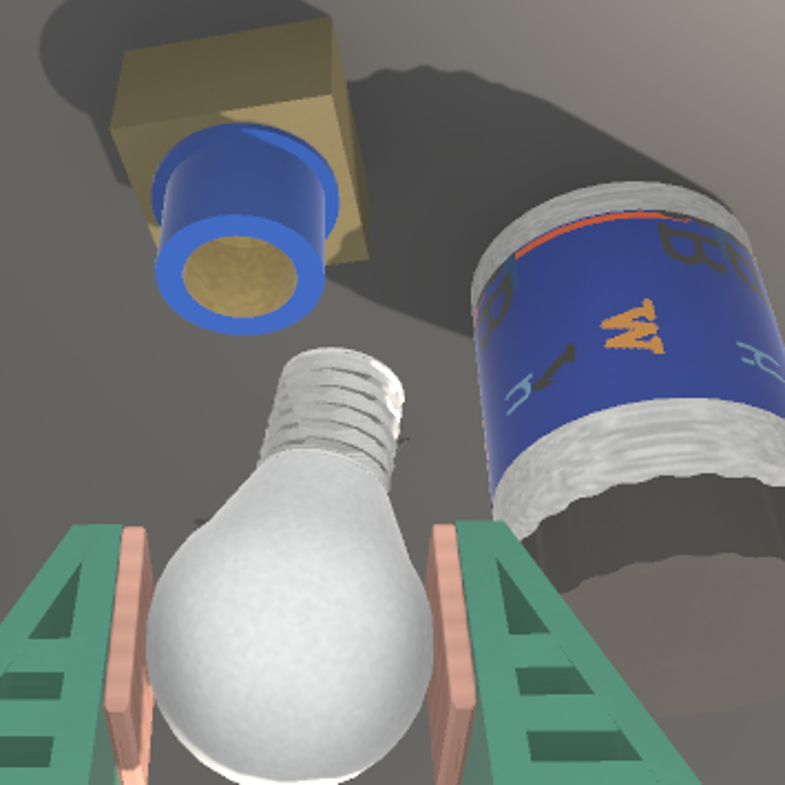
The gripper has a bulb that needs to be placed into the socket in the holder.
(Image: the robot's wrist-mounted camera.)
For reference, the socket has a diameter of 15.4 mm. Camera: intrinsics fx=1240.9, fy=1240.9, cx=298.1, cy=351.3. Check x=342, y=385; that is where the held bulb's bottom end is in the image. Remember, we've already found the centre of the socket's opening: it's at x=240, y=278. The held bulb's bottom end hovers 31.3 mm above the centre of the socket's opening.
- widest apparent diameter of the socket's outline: 114 px
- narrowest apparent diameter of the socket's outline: 80 px
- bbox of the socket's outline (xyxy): [183, 236, 297, 317]
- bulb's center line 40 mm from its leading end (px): x=269, y=738
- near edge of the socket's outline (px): x=239, y=236
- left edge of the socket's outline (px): x=182, y=276
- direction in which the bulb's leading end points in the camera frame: [0.18, -0.77, 0.62]
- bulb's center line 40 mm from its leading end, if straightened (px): x=344, y=736
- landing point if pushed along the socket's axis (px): x=341, y=194
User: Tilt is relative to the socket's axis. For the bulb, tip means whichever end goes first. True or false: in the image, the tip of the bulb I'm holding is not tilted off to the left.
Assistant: True
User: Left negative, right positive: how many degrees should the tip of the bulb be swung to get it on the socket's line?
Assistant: -9.4°
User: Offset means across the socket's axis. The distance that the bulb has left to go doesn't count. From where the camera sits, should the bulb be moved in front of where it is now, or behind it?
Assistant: behind
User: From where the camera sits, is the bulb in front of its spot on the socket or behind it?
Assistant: in front
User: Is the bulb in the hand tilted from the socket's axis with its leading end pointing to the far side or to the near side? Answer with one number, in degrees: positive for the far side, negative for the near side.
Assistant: -3.2
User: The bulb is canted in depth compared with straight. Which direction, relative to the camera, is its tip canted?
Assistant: Toward the camera
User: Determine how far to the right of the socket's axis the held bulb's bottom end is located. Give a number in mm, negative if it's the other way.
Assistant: 12.7
